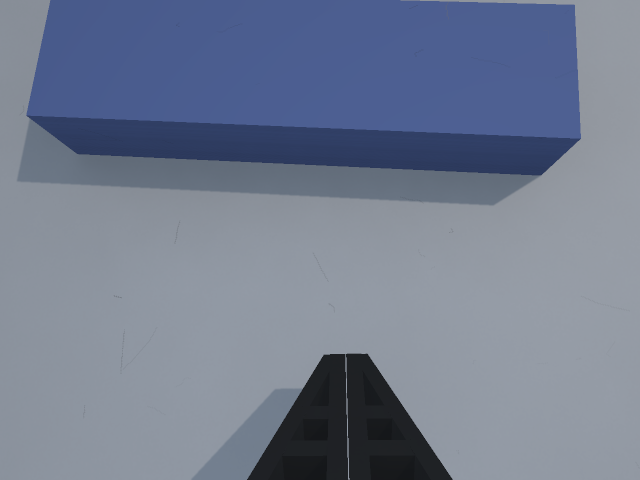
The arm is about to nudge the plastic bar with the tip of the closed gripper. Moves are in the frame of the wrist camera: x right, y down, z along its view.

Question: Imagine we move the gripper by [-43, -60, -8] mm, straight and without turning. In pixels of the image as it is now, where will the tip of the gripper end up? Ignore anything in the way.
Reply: [151, 102]

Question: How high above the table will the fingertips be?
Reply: 44 mm

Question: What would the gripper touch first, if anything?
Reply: Nothing

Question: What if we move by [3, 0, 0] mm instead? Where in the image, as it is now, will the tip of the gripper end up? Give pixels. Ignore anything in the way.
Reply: [361, 369]

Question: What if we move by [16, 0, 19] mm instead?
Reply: [402, 352]

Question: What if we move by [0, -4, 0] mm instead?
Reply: [346, 350]

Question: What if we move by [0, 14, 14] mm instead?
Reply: [343, 407]

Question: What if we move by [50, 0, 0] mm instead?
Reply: [561, 369]
